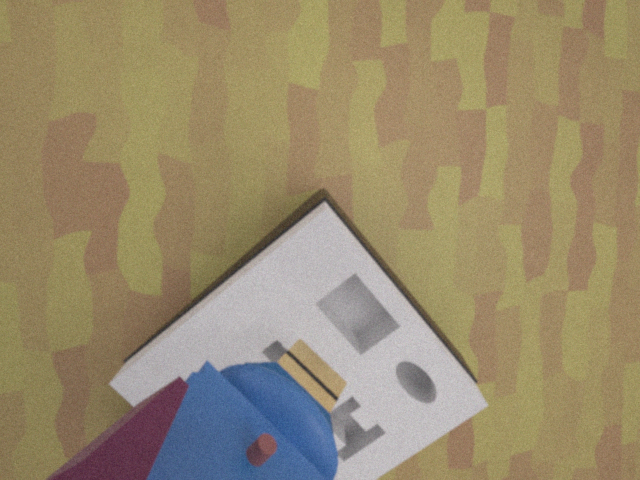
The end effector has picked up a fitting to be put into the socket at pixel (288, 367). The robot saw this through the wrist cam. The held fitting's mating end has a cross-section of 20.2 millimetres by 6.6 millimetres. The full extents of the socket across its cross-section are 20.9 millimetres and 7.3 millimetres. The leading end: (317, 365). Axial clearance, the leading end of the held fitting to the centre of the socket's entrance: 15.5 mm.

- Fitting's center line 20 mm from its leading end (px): (290, 402)
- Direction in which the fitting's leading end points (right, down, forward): [0.37, -0.24, 0.90]
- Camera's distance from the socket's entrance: 15.9 cm
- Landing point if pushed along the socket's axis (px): (317, 341)
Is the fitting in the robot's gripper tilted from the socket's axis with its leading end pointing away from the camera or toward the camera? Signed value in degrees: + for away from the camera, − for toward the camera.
-2
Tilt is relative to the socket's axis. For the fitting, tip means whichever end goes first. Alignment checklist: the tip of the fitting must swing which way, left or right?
left
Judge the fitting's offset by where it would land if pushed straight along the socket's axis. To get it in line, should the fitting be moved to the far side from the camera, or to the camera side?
To the far side from the camera, 10.7 mm.
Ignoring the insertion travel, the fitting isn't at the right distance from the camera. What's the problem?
It's too close to the camera.
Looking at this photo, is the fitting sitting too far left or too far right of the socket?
It's sitting too far right.
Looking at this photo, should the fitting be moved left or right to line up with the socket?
It should be moved left.
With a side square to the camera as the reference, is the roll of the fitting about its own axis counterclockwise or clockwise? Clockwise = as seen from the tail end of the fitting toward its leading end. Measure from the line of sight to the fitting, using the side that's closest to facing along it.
Clockwise
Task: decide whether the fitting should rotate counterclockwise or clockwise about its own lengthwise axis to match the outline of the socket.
Clockwise
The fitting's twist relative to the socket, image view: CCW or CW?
CCW
